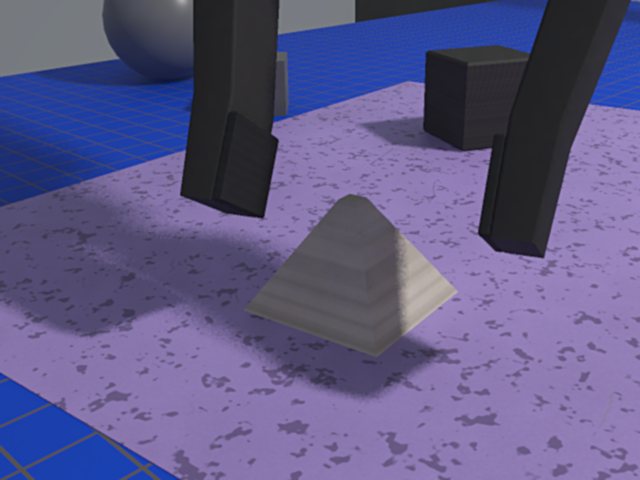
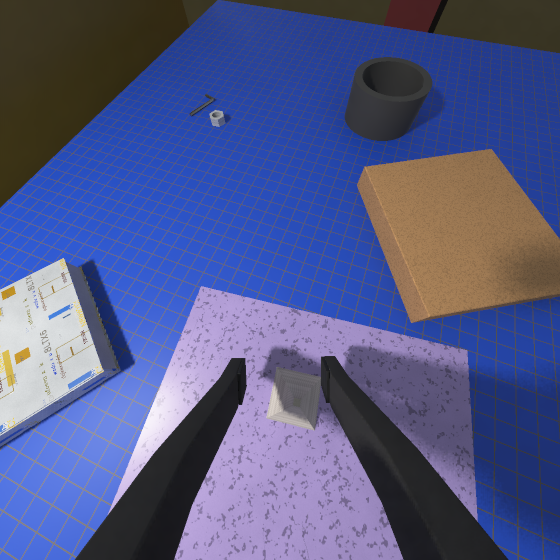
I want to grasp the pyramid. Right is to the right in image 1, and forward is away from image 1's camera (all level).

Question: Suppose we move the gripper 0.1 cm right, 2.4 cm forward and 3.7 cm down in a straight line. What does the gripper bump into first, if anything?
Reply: The table
